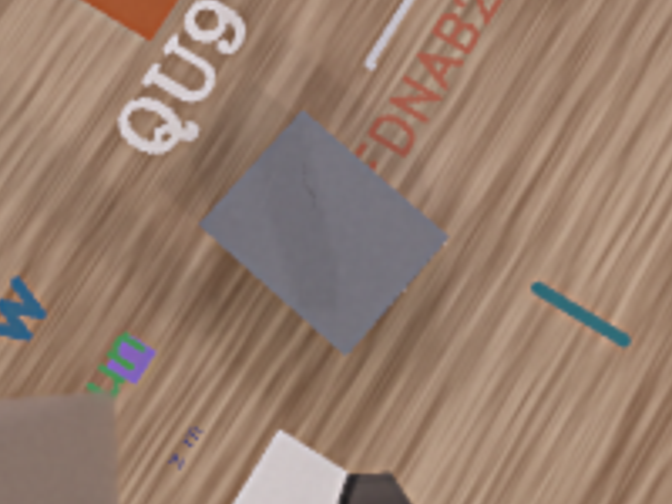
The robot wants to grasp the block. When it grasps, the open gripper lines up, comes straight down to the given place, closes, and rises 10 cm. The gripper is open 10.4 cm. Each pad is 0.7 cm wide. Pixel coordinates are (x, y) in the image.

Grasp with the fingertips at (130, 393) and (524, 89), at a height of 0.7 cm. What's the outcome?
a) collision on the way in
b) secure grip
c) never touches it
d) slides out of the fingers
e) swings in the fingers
b
